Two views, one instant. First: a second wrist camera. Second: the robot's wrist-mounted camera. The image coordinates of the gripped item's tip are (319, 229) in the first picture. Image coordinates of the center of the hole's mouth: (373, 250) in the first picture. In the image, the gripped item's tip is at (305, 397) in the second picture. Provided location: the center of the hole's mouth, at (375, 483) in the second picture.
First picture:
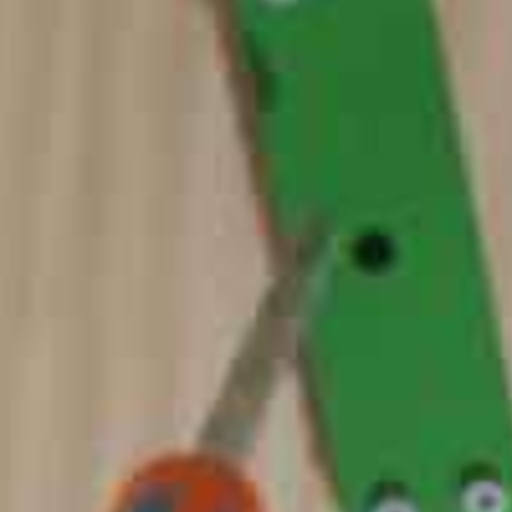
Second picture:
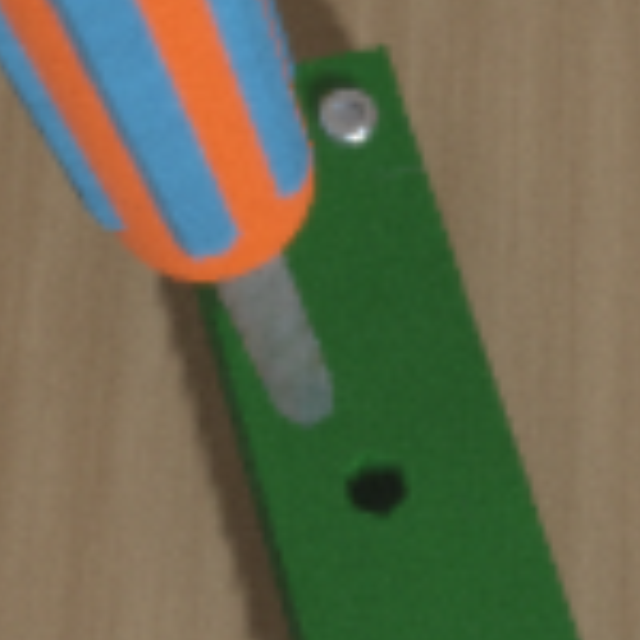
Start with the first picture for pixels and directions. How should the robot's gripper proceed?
Swing the gripped item's rear end 9 degrees right and 11 degrees up in the image, pivoting on its leading end. Roll it 12 degrees counterclockwise, as seen from its rear end. Move the gripped item 5 mm right and 3 mm down in the image. Then guide it straight in.
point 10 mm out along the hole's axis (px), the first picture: (376, 271)
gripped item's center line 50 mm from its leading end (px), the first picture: (215, 467)
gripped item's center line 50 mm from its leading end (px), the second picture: (225, 217)
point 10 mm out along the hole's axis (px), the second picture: (387, 430)
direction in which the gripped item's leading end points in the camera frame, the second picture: [0.18, 0.39, 0.90]
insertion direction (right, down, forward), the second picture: [0.02, 0.56, 0.83]
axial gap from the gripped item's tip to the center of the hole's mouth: 8 mm
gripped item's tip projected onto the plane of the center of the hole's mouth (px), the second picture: (298, 437)
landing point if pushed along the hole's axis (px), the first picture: (319, 215)
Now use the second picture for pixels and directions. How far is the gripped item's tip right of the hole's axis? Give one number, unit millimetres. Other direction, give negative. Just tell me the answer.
-6
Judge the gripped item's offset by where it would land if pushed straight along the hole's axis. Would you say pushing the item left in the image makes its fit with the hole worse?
Yes
